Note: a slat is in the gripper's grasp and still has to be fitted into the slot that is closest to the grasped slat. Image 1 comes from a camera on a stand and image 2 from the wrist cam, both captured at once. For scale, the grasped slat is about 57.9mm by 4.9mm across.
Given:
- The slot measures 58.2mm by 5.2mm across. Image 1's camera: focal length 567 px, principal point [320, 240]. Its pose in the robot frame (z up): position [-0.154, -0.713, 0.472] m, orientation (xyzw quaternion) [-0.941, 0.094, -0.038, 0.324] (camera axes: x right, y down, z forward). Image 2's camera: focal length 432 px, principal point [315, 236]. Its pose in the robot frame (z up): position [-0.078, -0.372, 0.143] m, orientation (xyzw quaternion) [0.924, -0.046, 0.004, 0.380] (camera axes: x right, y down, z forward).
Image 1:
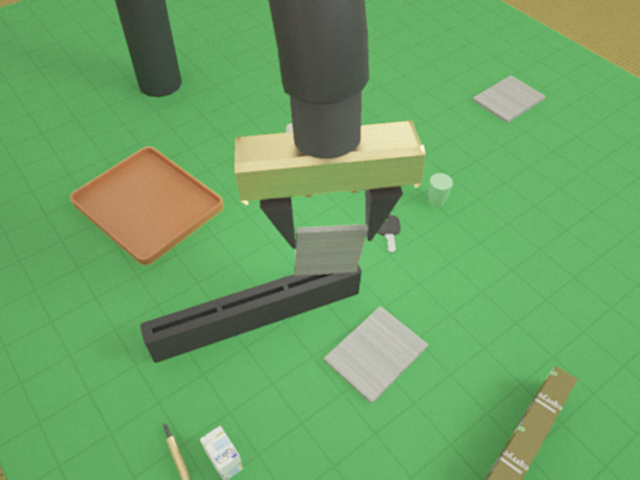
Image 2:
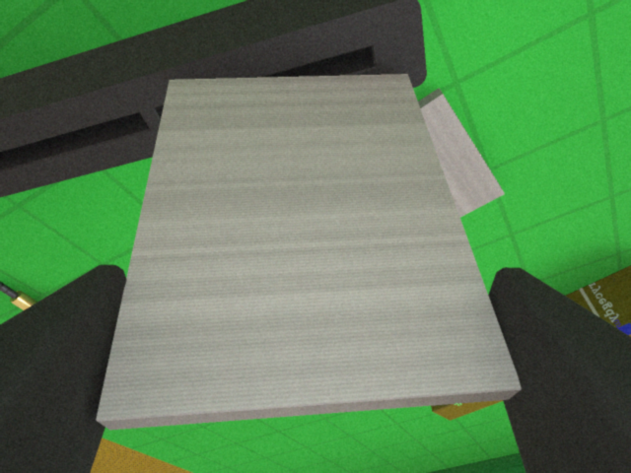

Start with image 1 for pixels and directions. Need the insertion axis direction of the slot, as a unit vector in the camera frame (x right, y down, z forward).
[-0.01, 0.62, 0.79]

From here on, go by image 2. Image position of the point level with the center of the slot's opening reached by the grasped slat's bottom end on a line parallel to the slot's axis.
[290, 78]

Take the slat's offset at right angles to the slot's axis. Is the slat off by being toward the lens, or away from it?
Toward the lens, 3.2 mm.

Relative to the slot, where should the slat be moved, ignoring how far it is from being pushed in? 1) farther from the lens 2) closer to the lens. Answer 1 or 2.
1

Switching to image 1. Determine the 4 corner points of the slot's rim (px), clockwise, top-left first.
[287, 284], [345, 265], [347, 269], [288, 288]

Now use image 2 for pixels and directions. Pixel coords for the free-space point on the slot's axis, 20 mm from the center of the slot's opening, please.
[257, 129]

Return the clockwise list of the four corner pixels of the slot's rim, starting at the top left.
[153, 108], [371, 46], [375, 67], [163, 125]

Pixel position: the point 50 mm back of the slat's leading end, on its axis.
[303, 249]

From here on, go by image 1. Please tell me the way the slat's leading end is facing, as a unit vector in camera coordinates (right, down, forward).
[-0.07, 0.50, 0.86]

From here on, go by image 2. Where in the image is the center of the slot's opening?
[261, 88]

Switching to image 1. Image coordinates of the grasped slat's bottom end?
[325, 271]

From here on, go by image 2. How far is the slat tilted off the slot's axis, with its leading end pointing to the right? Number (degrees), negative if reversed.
-3

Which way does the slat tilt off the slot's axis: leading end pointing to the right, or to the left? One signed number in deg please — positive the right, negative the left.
-3

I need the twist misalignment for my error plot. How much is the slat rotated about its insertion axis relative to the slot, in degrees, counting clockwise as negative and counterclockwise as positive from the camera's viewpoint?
-16°

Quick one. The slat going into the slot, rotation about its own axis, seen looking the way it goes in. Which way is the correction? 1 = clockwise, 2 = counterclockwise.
2

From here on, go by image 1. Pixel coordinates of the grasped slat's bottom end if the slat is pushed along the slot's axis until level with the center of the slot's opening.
[325, 273]

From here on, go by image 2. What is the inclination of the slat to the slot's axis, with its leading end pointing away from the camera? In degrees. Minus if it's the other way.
-8

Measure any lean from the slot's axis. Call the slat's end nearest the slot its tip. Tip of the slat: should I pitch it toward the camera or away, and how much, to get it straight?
Away, 8°

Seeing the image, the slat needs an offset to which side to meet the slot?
The left

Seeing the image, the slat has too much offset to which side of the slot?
The right

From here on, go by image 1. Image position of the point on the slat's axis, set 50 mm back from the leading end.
[329, 245]

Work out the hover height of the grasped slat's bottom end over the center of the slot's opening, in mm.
3.5 mm

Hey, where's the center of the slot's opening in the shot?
[317, 276]

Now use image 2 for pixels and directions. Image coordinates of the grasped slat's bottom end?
[290, 85]

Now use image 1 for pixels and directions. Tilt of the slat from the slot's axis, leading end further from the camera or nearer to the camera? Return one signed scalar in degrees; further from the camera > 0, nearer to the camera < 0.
8

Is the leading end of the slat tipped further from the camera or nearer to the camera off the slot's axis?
Further
